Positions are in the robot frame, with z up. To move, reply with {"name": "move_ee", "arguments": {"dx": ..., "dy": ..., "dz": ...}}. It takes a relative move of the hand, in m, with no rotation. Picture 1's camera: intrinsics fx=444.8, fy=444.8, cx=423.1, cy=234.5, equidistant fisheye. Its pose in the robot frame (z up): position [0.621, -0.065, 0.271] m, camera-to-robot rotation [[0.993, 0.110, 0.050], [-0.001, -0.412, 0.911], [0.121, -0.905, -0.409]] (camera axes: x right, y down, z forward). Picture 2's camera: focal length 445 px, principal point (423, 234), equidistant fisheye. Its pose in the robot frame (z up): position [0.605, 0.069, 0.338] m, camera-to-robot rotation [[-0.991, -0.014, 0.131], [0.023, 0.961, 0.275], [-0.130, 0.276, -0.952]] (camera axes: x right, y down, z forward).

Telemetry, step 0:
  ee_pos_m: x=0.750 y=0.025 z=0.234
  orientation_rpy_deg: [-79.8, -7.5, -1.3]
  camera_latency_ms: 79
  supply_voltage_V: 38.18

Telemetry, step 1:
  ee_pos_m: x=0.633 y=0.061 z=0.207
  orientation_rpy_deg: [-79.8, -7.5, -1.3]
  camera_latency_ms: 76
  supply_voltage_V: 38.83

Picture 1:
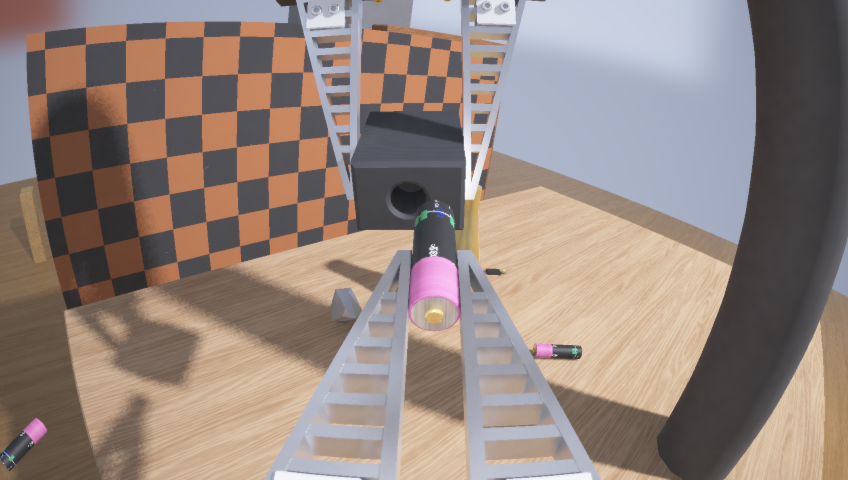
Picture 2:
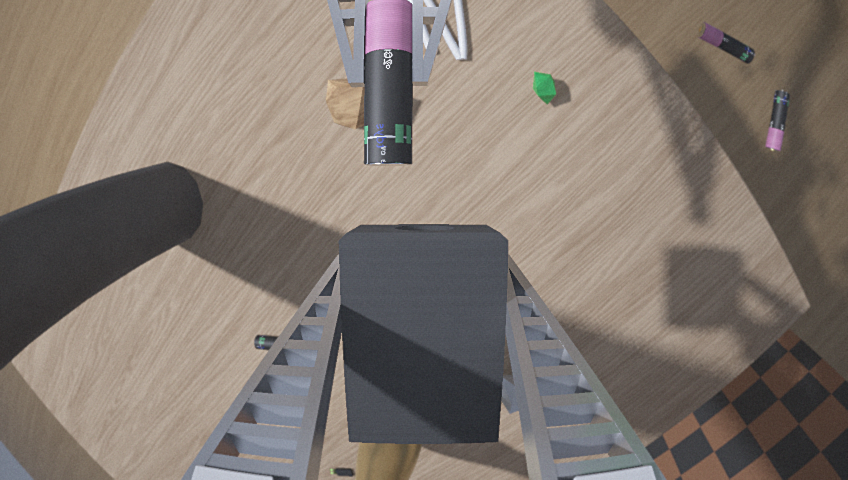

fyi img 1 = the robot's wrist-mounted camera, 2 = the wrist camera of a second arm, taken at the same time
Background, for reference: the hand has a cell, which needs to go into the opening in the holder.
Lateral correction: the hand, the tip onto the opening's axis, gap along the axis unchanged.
{"name": "move_ee", "arguments": {"dx": -0.010, "dy": 0.001, "dz": -0.005}}

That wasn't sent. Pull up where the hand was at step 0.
x=0.750 y=0.025 z=0.234
